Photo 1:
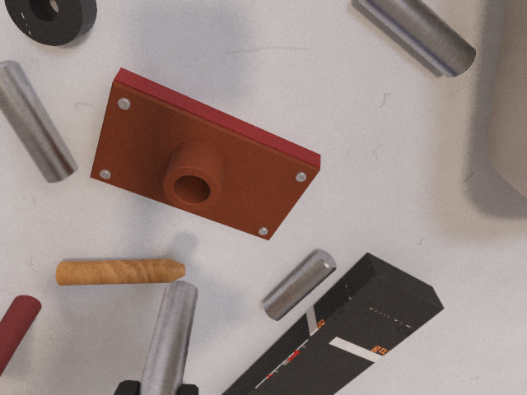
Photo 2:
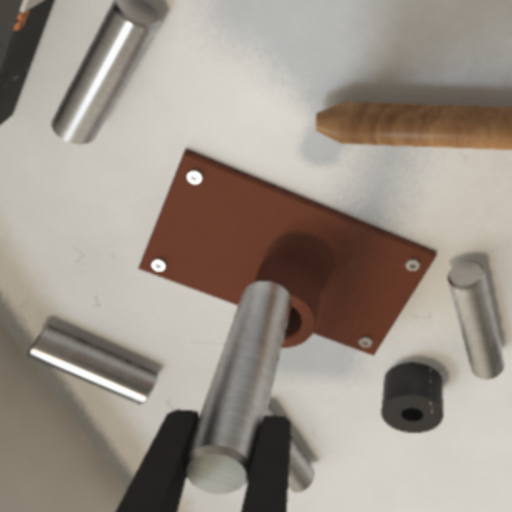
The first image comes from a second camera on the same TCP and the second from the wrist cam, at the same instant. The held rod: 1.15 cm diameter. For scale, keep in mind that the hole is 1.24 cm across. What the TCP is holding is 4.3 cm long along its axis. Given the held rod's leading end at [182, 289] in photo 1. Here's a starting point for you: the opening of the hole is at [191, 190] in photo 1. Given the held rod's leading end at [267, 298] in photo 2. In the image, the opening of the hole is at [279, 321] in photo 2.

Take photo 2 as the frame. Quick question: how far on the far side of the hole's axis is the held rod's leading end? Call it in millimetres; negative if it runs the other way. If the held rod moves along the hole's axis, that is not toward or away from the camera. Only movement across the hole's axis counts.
-25.8
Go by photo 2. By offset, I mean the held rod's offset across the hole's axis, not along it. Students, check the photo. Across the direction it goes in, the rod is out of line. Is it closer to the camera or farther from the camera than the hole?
Closer
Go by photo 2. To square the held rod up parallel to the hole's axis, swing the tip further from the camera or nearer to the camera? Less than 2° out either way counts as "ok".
ok
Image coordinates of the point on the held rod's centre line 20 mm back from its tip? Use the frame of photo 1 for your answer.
[170, 343]
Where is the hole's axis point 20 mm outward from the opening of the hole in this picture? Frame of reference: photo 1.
[180, 232]
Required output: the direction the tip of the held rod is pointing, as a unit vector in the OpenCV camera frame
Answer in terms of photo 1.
[0.02, -0.64, 0.76]
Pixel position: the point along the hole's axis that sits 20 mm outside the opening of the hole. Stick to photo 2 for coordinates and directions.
[265, 377]
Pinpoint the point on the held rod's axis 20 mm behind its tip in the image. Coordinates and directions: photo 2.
[247, 366]
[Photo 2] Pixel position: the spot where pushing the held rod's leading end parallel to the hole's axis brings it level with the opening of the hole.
[282, 243]
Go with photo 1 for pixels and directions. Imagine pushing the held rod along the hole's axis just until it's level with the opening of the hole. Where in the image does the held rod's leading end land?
[192, 242]
